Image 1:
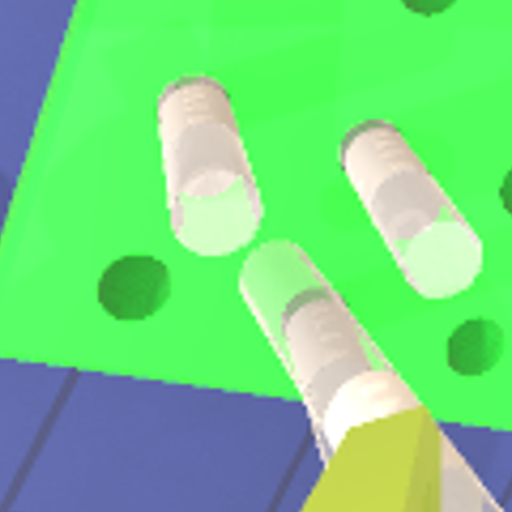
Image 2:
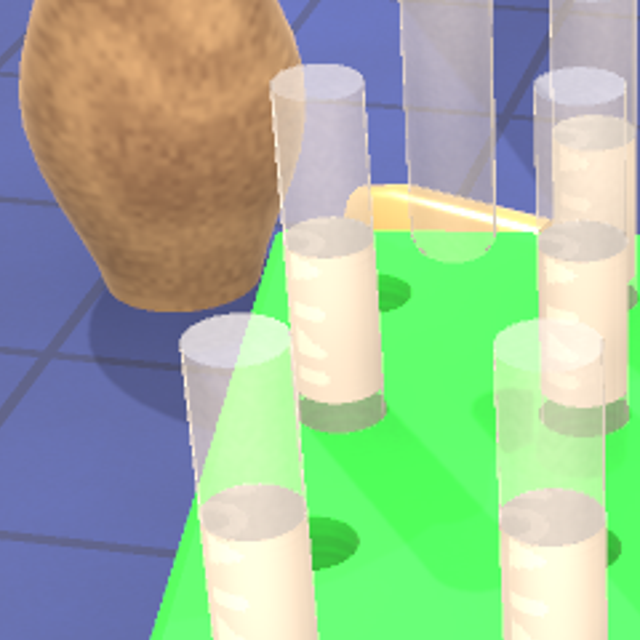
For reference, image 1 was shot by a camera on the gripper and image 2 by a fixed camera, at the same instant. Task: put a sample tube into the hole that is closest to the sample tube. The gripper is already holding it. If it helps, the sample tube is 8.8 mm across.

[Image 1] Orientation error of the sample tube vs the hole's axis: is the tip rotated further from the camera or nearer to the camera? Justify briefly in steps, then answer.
Tip at [272, 271]
30 mm back along its center line: [359, 400]
If it were straight, that would be at [312, 403]
The difference has a component of 12.5 px further from the camera
At about 9.16 px/mm, that's 12.5 / 9.16 = 1.4 mm
Its rear end leans asin(1.4 / 30) = 3° that way, so its tip points nearer to the camera
Answer: Nearer

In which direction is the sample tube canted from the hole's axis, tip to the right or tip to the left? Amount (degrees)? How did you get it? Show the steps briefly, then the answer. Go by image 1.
Tip at [272, 271]
30 mm back along its center line: [359, 400]
If it were straight, that would be at [312, 403]
The difference has a component of 47.8 px to the right
At about 10.43 px/mm, that's 47.8 / 10.43 = 4.6 mm
Its rear end leans asin(4.6 / 30) = 9° that way, so its tip points to the left
Answer: 9° left

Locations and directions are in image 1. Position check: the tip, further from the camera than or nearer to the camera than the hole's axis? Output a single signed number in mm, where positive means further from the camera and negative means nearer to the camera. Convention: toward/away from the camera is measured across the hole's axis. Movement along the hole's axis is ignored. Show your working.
Image 1: tip at [272, 271], hole at [135, 287]
Image 2: tip at [454, 239], hole at [369, 293]
Let g be the gap along the axis, d the offset away from image 1's camera, and s the offset to the right in image 1
s ≈ 16.6 mm
In image 1 it looks 0.1 mm out along the axis: 0.43 g + 0.9 d - 0.11 s = 0.1
In image 2 it looks 5.0 mm out along the axis: 0.88 g - 0.14 d - 0.45 s = 5.0
Solving: g = 13.5 mm, d = -4.3 mm
Answer: -4.3

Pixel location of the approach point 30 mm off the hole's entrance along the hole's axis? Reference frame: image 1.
[139, 413]

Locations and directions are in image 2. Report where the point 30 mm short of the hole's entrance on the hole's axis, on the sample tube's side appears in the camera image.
[352, 33]

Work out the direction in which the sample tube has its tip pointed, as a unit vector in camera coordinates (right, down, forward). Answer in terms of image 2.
[-0.03, 0.71, 0.70]

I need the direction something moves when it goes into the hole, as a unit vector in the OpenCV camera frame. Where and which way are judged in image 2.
[0.00, 0.81, 0.58]

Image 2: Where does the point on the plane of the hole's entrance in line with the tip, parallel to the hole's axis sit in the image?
[459, 354]

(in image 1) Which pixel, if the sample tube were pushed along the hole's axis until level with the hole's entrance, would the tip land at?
[259, 229]
